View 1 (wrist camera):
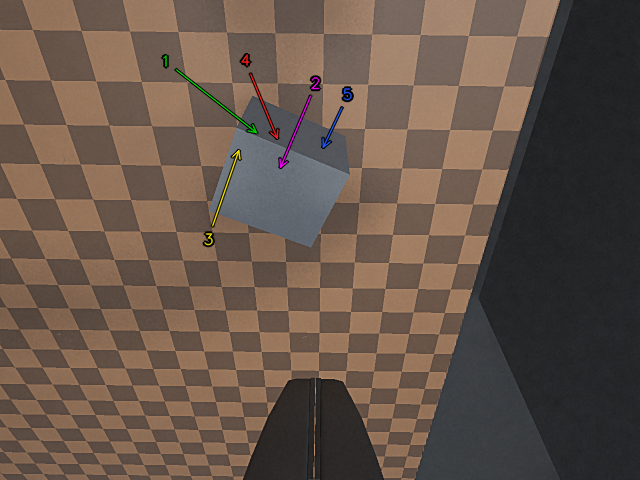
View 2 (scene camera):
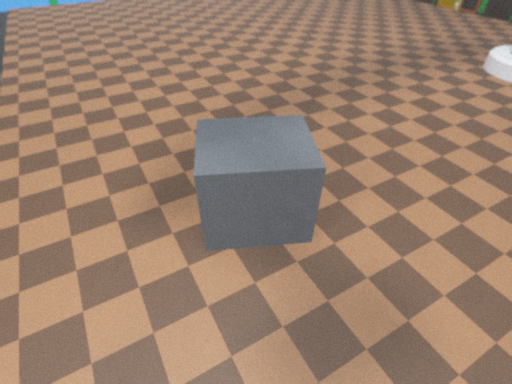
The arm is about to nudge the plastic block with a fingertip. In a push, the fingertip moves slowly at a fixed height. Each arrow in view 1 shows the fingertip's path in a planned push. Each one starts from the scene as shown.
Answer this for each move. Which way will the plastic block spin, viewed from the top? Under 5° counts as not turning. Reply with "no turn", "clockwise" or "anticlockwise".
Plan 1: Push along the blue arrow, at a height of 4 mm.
clockwise
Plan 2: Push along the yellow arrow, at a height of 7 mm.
clockwise
